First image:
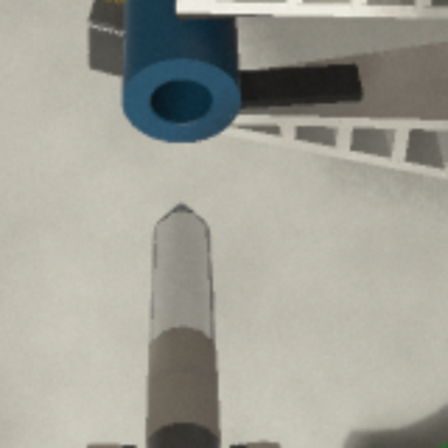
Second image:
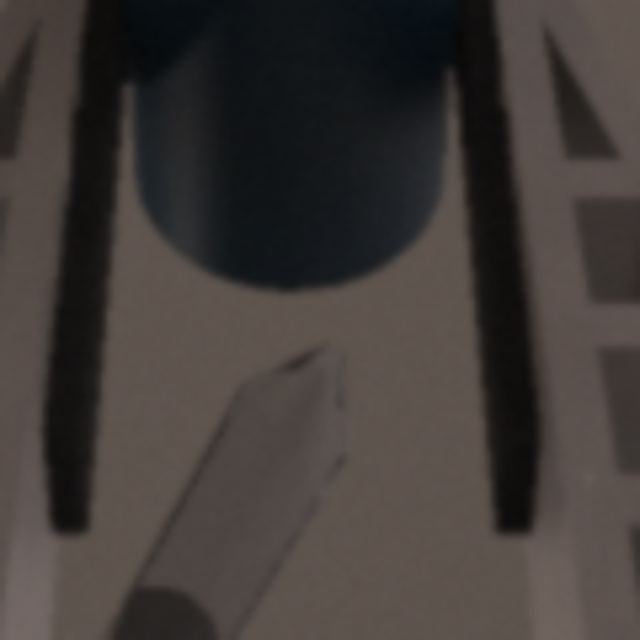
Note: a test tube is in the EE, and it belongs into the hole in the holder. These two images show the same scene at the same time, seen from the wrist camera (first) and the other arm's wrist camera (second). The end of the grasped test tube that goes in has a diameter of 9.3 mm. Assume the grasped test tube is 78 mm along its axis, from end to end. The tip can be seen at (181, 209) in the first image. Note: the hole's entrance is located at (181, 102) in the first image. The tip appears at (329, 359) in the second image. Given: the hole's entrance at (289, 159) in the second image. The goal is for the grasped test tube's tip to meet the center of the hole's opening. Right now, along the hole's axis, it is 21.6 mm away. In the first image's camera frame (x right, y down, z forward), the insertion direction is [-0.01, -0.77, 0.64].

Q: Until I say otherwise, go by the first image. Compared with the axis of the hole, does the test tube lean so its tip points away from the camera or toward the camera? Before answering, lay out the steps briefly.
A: If it were straight, the test tube would be seen about 51° from end-on
It's seen about 31° from end-on
Its back end leans 51 - 31 = 20° toward the camera, so its tip points away from the camera
=> Away
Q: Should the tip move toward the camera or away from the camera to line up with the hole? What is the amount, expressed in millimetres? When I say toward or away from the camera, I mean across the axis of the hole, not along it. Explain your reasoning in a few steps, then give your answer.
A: The first image: tip at (181, 209), hole at (181, 102)
The second image: tip at (329, 359), hole at (289, 159)
Let g be the gap along the axis, d the offset away from the first image's camera, and s the offset to the right in the first image
s ≈ -0.2 mm
In the first image it looks 17.5 mm out along the axis: 0.71 g + 0.7 d = 17.5
In the second image it looks 3.0 mm across the axis (right is positive): 1.0 d + 0.04 s = 3.0
Solving: g = 21.7 mm, d = 3.0 mm
=> 3.0 mm toward
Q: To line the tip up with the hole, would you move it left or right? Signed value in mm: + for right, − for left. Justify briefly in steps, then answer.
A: Tip at (181, 209), hole at (181, 102)
Gap along the axis ≈ 21.6 mm
Pushed straight in, it lands at (180, 114)
Its miss has a component of 0.9 px left
Scale that way ≈ 5.68 px/mm
Offset = 0.9 / 5.68 = 0.2 mm
=> 0.2
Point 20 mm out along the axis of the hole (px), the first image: (182, 190)
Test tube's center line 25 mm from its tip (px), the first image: (182, 297)
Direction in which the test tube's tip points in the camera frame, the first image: [-0.01, -0.51, 0.86]
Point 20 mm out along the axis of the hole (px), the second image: (288, 347)
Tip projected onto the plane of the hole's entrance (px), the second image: (333, 157)
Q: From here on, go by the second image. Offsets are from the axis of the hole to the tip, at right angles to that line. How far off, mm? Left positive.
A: -3.0 mm
